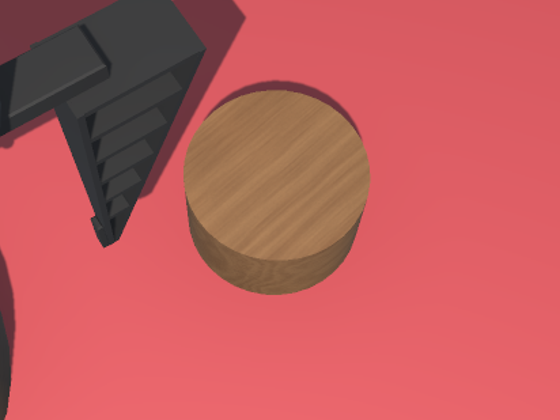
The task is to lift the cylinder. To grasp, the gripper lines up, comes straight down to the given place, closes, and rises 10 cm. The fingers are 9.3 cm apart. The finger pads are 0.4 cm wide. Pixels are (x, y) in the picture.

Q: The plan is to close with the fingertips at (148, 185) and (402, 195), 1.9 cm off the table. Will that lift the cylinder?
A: Yes.
